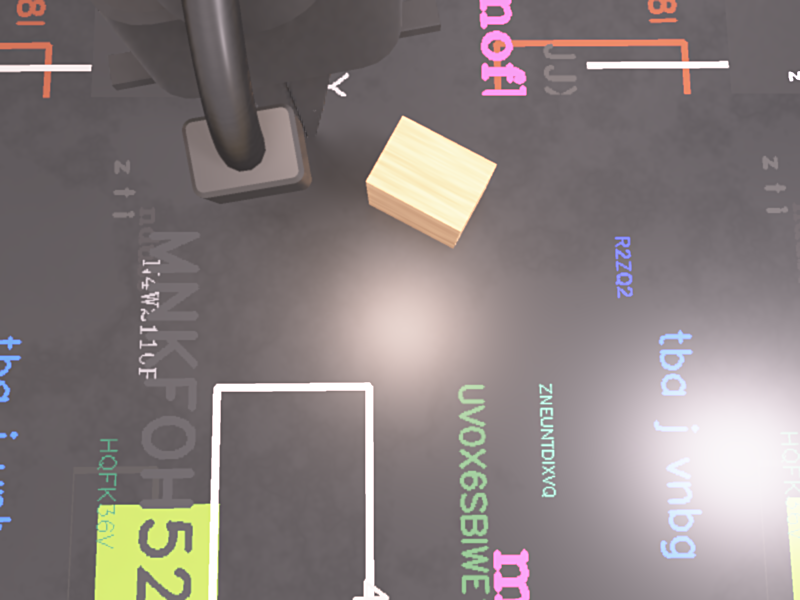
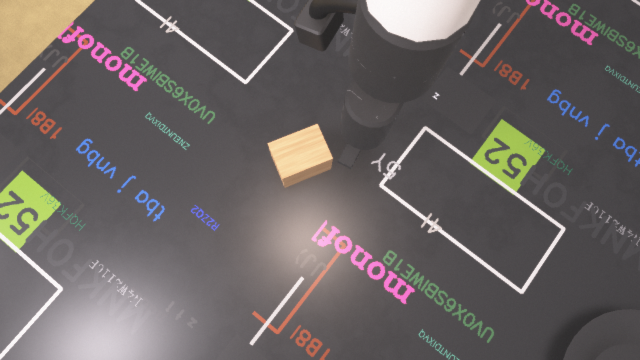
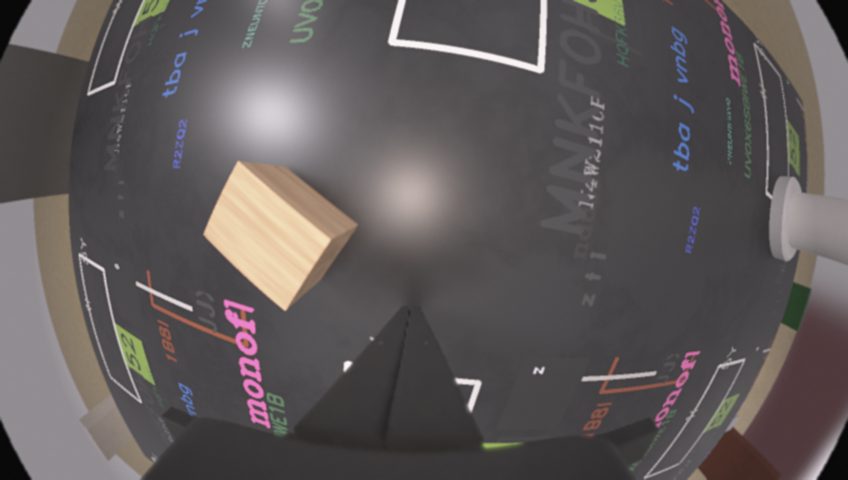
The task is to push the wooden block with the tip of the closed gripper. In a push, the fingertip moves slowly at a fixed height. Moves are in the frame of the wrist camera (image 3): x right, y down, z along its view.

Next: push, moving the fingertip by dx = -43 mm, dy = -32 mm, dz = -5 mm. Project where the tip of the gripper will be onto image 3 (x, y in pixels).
(322, 249)

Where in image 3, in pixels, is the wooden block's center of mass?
(282, 229)

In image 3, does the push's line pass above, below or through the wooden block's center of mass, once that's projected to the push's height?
Through it

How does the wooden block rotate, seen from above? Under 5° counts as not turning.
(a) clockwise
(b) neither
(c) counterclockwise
b
